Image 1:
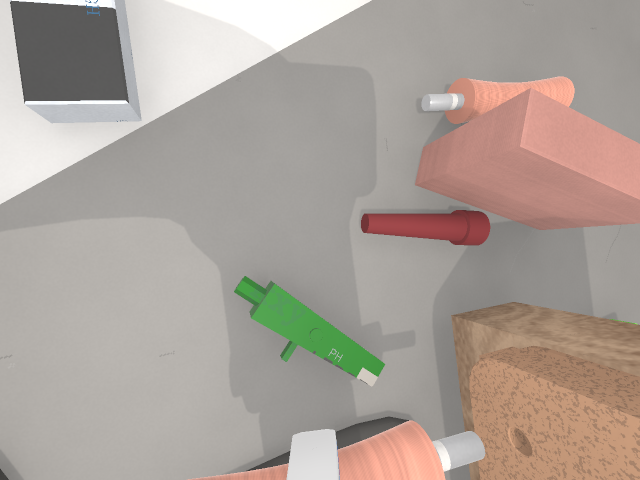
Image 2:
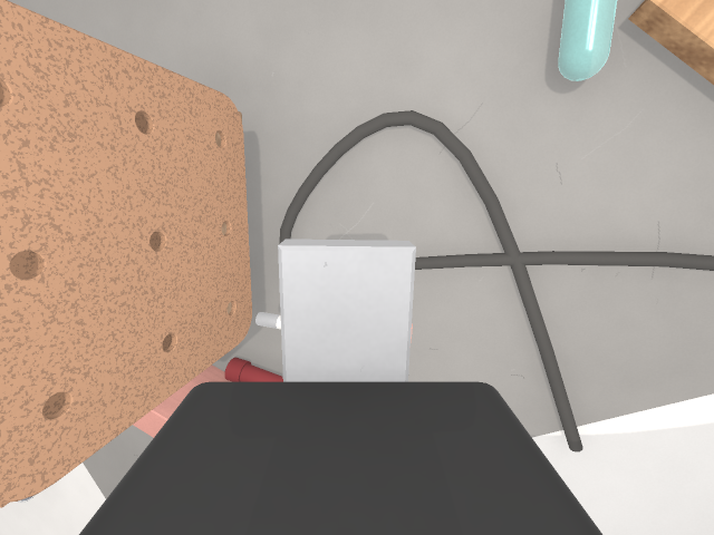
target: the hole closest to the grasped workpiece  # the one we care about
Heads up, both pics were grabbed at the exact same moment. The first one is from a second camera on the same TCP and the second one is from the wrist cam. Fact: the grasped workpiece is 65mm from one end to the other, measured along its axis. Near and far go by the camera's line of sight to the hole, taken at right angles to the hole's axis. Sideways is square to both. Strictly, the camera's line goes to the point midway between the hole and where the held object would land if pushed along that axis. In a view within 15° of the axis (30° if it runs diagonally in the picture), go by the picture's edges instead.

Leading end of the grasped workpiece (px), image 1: x=476, y=444
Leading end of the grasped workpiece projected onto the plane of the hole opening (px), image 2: x=232, y=314
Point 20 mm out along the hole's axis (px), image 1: x=453, y=466
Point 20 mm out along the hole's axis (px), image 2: x=273, y=313
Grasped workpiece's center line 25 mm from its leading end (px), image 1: x=382, y=473
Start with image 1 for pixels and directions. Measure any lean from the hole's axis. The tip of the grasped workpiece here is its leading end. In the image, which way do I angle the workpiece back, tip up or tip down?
Tip up
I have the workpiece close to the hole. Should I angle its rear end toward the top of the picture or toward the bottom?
Bottom
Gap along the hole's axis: 13.0 mm
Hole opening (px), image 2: x=231, y=308
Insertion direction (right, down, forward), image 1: [0.96, -0.11, 0.27]
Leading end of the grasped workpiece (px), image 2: x=258, y=318
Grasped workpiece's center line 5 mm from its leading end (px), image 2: x=269, y=320
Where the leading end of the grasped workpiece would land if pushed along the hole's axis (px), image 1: x=517, y=429
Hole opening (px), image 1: x=519, y=441
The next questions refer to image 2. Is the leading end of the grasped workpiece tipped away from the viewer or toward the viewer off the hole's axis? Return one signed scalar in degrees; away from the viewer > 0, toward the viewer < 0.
-1
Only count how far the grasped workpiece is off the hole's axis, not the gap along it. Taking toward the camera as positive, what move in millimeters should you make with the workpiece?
1.4 mm
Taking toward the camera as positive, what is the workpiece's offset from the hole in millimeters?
-1.4 mm
